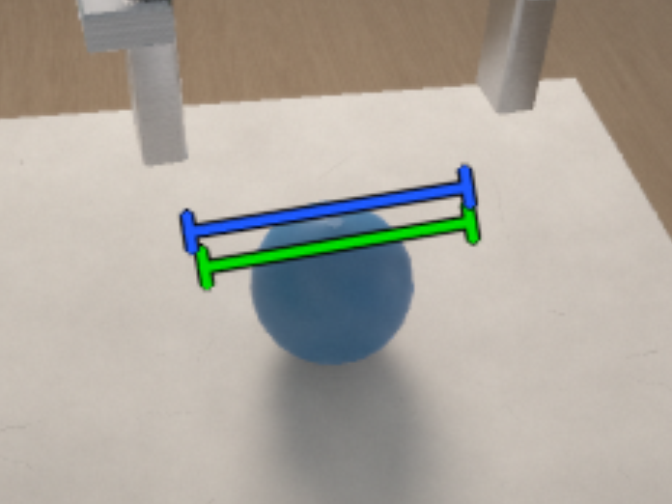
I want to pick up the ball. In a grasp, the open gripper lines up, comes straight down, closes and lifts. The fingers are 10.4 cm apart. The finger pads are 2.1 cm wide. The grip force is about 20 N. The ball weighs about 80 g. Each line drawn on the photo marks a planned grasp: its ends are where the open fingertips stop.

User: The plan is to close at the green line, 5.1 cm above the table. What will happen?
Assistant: It slips out of the fingers as they lift.
